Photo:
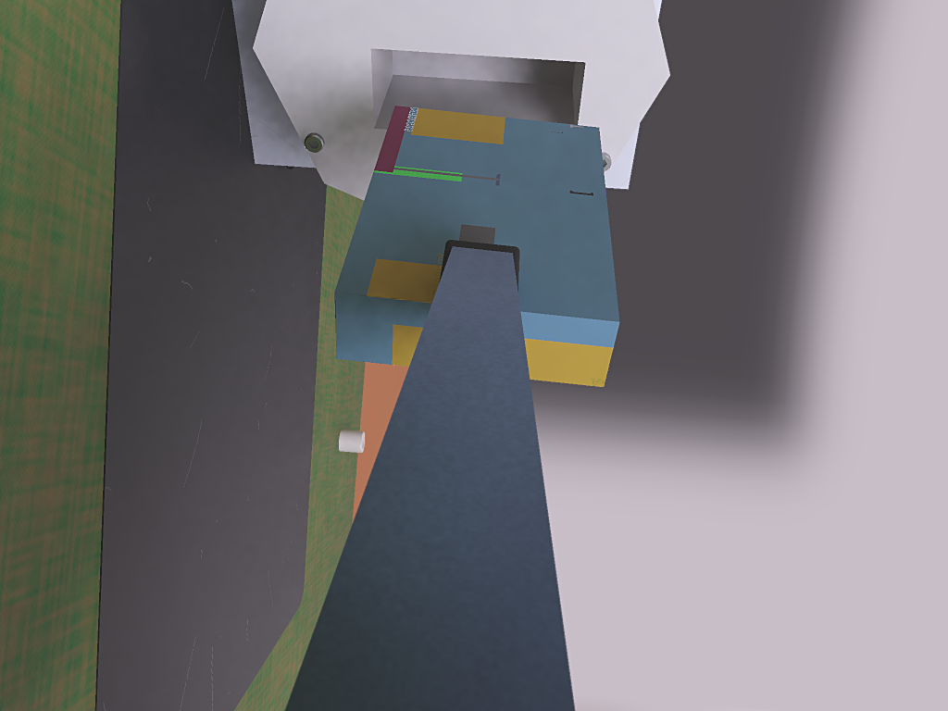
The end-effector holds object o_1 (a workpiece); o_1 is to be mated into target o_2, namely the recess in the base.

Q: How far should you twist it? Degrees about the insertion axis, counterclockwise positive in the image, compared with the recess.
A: +2

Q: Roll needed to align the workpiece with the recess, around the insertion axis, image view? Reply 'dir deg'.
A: ccw 2

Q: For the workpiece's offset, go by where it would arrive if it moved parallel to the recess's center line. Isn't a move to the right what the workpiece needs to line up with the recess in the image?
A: No
